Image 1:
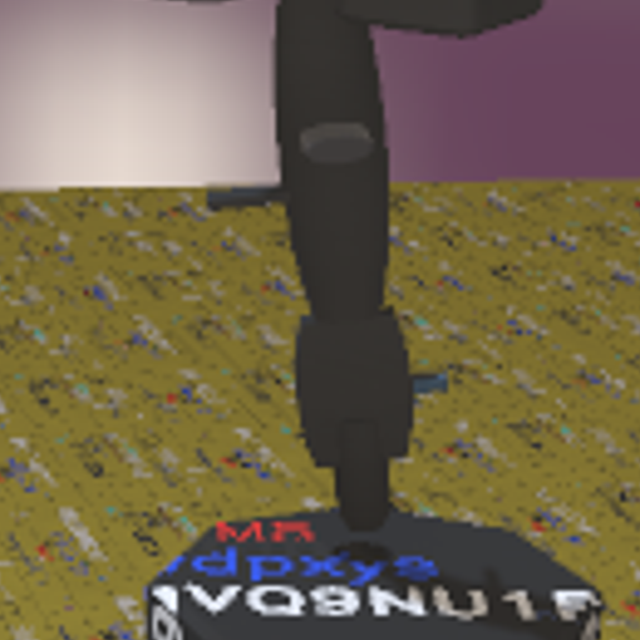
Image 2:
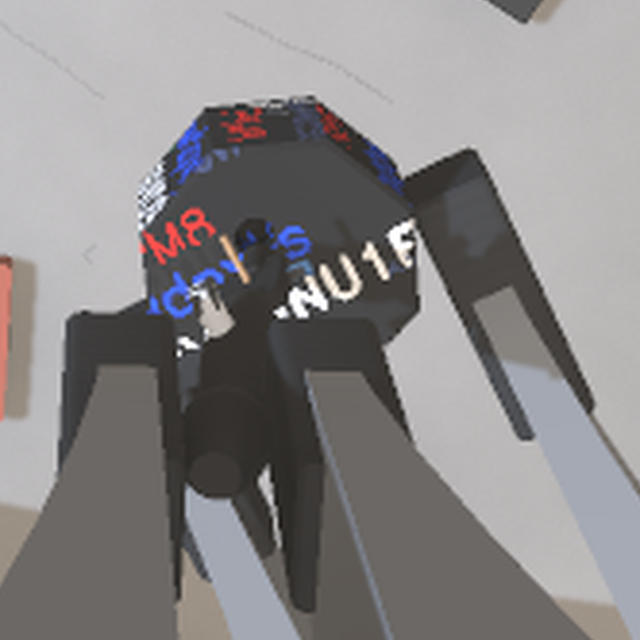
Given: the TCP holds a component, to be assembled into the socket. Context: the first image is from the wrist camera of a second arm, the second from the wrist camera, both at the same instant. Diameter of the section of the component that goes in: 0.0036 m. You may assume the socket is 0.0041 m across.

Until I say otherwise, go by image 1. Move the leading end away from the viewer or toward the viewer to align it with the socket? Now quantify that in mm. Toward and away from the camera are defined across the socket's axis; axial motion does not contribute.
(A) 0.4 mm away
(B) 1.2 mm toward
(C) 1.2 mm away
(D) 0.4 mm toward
C

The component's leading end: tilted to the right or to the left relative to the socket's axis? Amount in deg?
Right, 8°

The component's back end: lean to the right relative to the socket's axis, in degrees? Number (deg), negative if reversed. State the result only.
-8

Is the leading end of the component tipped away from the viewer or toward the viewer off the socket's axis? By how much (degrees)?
Toward, 2°
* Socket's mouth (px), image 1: (363, 553)
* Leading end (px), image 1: (366, 526)
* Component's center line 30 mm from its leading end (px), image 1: (325, 68)
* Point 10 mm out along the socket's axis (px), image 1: (371, 410)
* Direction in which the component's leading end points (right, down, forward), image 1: [0.10, 0.93, 0.37]
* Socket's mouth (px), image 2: (254, 237)
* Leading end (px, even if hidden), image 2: (261, 255)
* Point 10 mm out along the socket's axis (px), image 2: (261, 271)
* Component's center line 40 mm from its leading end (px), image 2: (224, 431)
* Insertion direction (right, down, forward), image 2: [-0.03, -0.36, 0.93]
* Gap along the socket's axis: 2.4 mm
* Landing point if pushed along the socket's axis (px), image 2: (260, 247)
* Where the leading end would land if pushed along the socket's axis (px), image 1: (364, 560)
